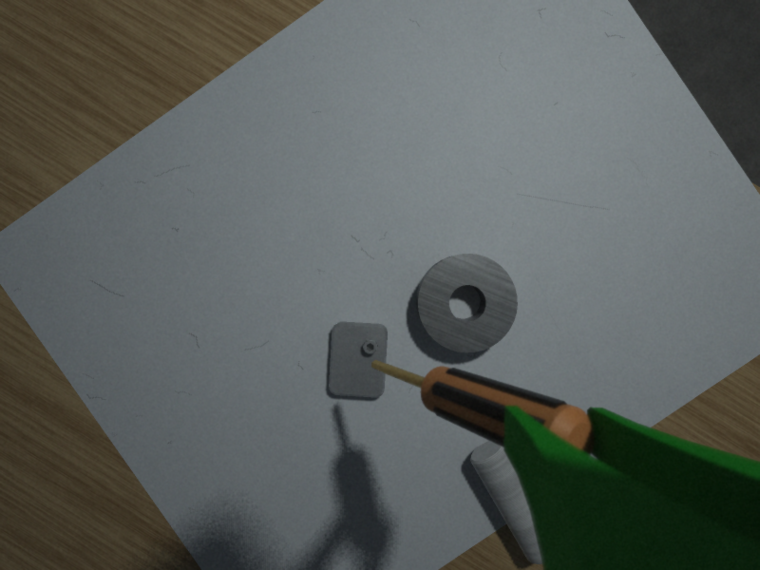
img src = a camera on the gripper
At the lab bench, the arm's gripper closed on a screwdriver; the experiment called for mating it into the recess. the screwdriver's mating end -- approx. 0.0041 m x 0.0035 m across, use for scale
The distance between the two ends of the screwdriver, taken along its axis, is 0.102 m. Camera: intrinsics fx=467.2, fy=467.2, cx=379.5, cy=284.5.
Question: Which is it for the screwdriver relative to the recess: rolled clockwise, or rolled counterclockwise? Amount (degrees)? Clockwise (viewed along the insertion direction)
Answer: Hard to tell from this view: probably between 10 degrees clockwise and 20 degrees counterclockwise. A closer look or another angle would help.

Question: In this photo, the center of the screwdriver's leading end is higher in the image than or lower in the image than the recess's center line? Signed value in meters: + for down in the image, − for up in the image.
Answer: 0.0005

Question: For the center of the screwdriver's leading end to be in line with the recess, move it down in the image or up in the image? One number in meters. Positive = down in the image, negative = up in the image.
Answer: -0.0005

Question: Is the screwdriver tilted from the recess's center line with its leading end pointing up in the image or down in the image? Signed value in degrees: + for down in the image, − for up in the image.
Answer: -1

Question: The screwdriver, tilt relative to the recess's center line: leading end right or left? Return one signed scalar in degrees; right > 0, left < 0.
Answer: -30

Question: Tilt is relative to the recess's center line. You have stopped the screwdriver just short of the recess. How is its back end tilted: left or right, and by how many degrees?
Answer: Right, 30°

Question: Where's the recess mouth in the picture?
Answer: (370, 347)

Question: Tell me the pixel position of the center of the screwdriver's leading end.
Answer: (375, 364)

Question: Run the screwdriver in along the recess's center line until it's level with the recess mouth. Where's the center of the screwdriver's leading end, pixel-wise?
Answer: (377, 348)
